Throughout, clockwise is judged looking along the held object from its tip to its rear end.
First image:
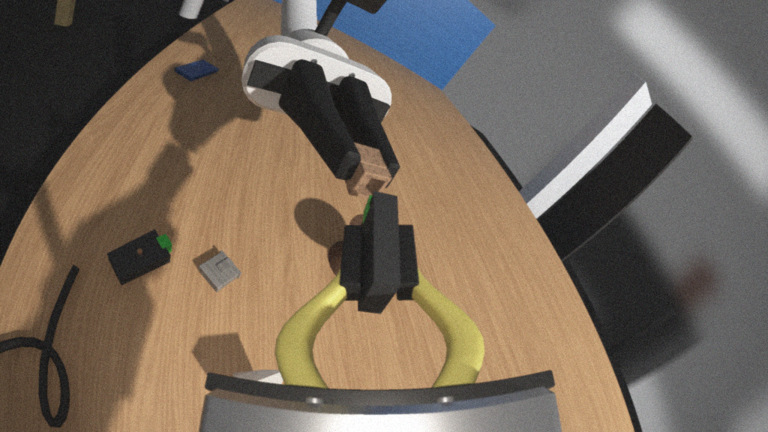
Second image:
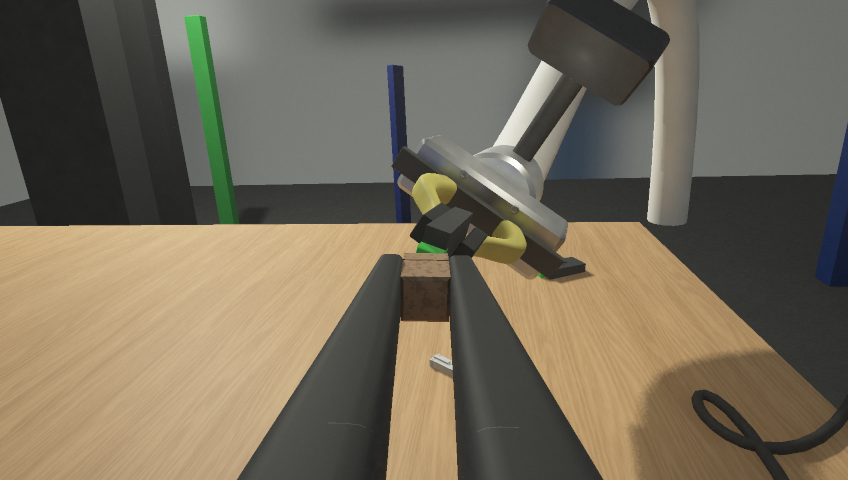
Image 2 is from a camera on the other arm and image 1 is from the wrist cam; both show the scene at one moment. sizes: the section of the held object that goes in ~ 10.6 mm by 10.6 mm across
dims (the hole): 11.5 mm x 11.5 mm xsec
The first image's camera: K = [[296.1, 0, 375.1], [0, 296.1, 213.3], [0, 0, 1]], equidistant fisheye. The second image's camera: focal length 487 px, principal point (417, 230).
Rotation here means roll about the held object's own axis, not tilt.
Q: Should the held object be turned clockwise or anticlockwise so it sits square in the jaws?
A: Clockwise
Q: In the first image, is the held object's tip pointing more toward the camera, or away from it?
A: Away
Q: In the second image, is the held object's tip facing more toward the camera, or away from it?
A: Toward
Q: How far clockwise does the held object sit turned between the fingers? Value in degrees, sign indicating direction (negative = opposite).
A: -17
